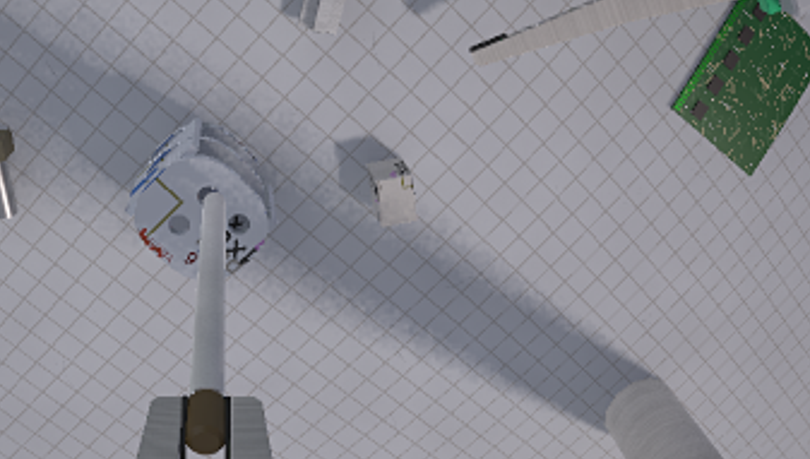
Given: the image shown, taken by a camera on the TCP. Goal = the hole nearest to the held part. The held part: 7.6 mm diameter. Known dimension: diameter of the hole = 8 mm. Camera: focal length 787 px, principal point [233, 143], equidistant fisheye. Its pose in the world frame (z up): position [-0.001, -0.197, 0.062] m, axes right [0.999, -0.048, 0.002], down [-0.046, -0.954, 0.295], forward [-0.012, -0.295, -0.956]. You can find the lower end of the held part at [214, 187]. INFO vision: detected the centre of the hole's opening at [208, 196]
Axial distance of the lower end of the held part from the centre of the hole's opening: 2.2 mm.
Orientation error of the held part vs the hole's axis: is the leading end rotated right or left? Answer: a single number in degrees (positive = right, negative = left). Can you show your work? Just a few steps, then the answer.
Leading end at [214, 187]
50 mm back along its center line: [212, 246]
If it were straight, that would be at [211, 246]
The difference has a component of 1.1 px right
At about 3.4 px/mm, that's 1.1 / 3.4 = 0.3 mm
Its back end leans asin(0.3 / 50) = 0° that way
Answer: 0
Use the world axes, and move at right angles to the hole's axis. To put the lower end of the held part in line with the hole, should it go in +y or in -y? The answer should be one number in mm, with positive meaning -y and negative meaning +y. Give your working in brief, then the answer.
Move right ≈ -2.1 mm, along [0.99, -0.12, 0.00]
Move away from the camera ≈ 4.5 mm, along [-0.12, -0.99, 0.00]
y: -2.1 × -0.12 + 4.5 × -0.99 = -4.2 mm
Answer: 4.2
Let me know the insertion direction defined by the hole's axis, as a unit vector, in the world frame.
[0.00, 0.00, -1.00]
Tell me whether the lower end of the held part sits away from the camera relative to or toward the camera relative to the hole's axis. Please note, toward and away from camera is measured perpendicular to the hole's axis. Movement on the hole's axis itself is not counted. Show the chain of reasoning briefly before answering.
Leading end at [214, 187], hole at [208, 196]
Gap along the axis ≈ 2.2 mm
Pushed straight in, it lands at [215, 185]
Its miss has a component of 11.9 px toward the camera
Scale that way ≈ 2.62 px/mm
Offset = 11.9 / 2.62 = 4.5 mm
Answer: toward
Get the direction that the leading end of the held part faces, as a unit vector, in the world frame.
[-0.01, 0.00, -1.00]
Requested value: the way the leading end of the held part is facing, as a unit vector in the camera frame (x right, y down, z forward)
[-0.01, -0.29, 0.96]
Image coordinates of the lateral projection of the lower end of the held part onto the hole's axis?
[208, 199]
